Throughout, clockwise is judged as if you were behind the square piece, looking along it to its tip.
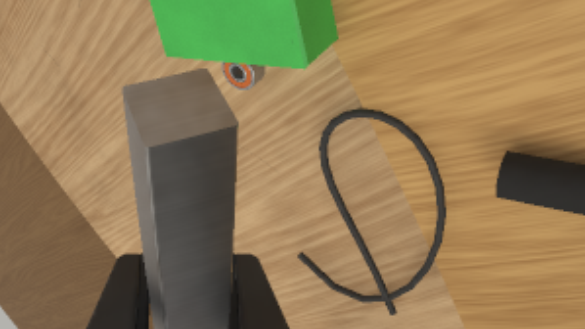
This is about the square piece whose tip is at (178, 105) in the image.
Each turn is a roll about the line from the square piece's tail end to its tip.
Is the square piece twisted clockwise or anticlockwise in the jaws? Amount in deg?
19° clockwise
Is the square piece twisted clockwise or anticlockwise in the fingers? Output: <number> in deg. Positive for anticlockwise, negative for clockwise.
-19
